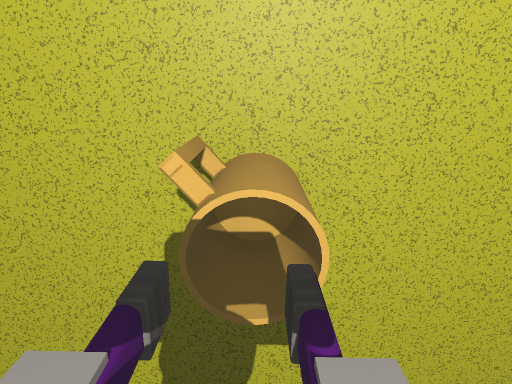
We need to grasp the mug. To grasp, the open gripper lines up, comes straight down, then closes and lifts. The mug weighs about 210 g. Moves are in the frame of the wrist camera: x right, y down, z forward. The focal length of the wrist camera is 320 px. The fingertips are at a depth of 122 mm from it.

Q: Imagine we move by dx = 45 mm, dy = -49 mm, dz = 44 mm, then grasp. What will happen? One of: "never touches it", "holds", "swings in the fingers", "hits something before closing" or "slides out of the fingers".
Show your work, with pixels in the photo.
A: Open fingertips: (279, 166) and (364, 168)
Their height above the table: 72 mm
Way in: a finger hits the mug at (262, 191).
Answer: hits something before closing

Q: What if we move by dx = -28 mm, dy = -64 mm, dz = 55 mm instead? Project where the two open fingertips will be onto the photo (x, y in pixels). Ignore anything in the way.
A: (145, 142) and (224, 144)

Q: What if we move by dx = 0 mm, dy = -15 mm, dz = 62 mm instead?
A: (199, 228) and (275, 230)
